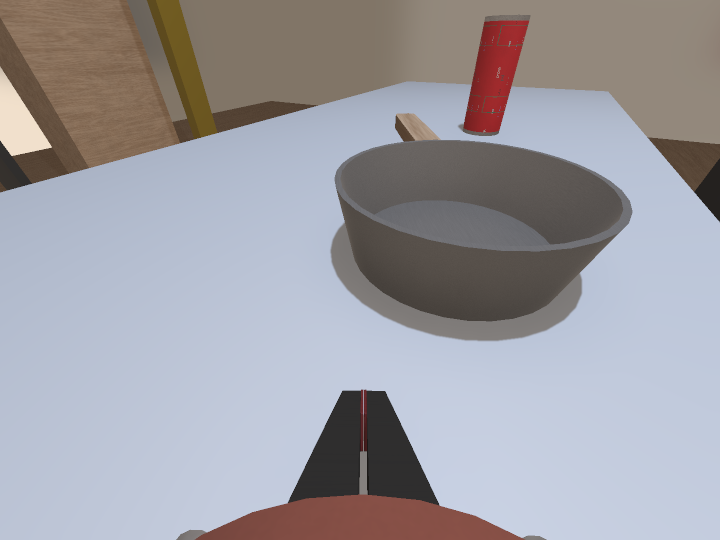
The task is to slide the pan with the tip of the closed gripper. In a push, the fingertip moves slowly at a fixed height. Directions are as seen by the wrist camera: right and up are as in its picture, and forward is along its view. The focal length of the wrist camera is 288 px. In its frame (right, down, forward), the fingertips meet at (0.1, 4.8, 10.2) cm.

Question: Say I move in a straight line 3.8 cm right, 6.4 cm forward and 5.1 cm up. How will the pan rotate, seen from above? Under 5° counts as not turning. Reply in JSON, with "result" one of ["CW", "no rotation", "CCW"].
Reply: {"result": "no rotation"}

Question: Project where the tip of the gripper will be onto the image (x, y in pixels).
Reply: (427, 264)

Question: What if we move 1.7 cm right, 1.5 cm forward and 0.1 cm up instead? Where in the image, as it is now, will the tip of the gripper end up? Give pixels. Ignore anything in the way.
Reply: (406, 385)

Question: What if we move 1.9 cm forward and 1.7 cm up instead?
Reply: (363, 343)

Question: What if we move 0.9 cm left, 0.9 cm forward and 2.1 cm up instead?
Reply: (340, 341)
